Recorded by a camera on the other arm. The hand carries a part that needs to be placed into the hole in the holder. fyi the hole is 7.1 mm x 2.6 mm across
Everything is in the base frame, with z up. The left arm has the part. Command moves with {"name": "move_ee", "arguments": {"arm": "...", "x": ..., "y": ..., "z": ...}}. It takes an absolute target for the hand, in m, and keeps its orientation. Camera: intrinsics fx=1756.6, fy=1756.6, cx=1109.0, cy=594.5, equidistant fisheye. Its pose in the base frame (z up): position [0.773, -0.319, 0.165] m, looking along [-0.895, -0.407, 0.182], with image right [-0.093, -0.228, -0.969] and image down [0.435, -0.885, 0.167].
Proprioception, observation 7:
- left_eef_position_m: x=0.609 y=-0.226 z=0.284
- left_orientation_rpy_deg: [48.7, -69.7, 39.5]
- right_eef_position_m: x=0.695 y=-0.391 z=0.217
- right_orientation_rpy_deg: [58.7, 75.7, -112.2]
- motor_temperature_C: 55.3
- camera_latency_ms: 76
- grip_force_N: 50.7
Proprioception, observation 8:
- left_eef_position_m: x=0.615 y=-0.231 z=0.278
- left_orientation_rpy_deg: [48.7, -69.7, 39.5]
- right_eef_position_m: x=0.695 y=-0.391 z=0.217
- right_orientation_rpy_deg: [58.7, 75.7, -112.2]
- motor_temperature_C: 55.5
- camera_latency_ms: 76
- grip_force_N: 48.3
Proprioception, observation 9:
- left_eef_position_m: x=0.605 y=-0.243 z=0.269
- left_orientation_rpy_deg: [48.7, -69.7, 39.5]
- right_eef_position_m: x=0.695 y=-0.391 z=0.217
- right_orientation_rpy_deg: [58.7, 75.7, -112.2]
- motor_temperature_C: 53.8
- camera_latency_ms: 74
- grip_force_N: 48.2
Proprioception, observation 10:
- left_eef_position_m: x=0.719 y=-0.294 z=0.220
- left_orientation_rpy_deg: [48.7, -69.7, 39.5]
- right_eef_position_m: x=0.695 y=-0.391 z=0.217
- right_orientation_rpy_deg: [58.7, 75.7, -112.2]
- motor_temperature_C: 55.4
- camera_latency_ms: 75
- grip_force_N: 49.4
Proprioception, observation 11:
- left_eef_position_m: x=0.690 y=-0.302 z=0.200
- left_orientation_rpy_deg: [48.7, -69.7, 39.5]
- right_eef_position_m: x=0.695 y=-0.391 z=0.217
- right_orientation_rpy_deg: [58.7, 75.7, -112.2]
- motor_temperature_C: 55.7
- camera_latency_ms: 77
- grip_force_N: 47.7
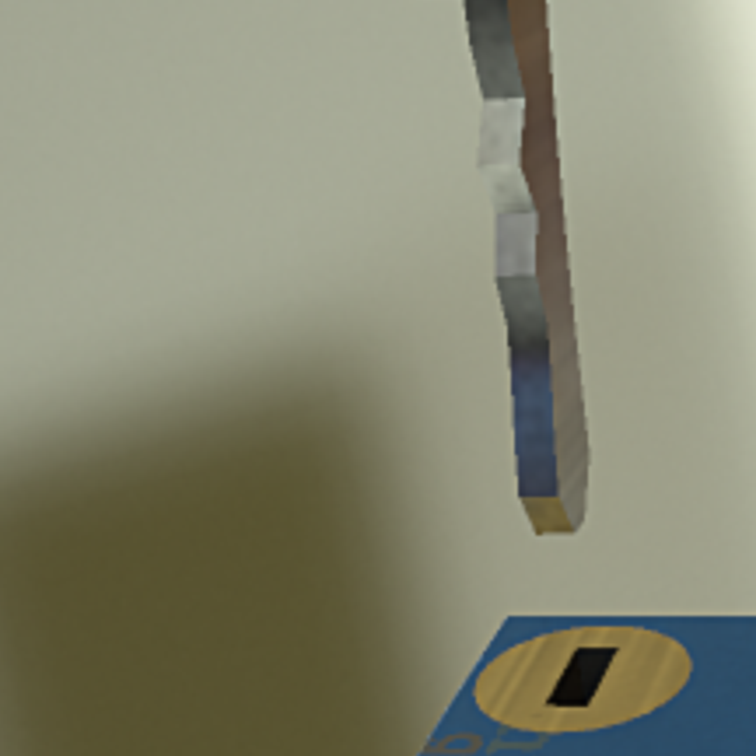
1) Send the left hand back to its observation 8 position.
{"name": "move_ee", "arguments": {"arm": "left", "x": 0.615, "y": -0.231, "z": 0.278}}

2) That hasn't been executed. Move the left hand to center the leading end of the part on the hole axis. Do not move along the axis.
{"name": "move_ee", "arguments": {"arm": "left", "x": 0.690, "y": -0.302, "z": 0.200}}
